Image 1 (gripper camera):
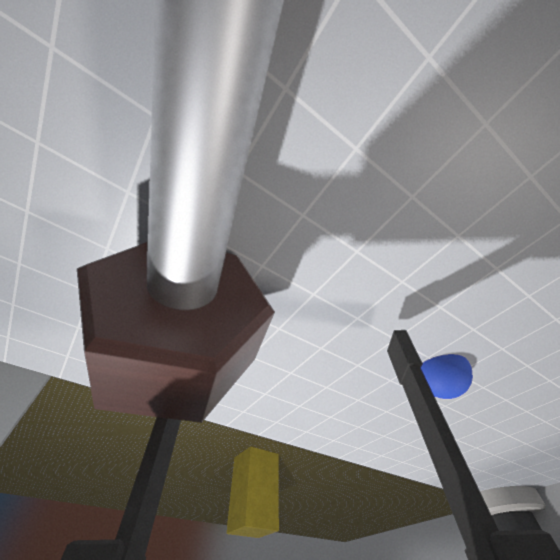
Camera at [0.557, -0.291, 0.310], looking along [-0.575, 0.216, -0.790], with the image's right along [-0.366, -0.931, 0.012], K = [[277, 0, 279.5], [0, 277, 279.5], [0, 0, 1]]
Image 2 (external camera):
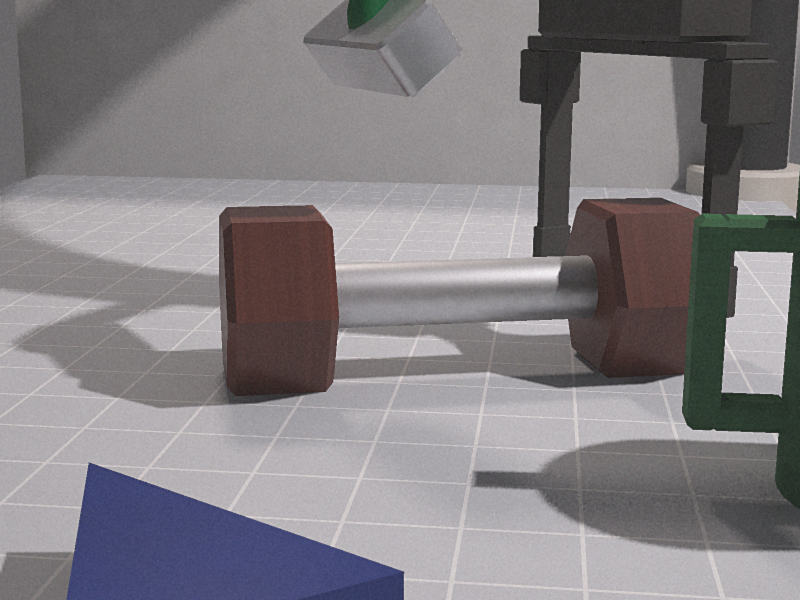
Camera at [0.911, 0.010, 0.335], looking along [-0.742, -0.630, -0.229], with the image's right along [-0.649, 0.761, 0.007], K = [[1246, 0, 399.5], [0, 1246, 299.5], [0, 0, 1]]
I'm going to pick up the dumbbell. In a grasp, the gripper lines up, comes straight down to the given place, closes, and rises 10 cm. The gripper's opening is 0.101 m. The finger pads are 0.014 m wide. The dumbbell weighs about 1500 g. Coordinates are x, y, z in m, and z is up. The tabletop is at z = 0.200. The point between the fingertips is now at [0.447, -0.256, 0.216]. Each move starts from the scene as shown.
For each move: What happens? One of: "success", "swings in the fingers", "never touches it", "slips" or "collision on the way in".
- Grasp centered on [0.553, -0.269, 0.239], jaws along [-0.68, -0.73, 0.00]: slips
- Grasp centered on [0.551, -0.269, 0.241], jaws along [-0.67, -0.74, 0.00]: slips
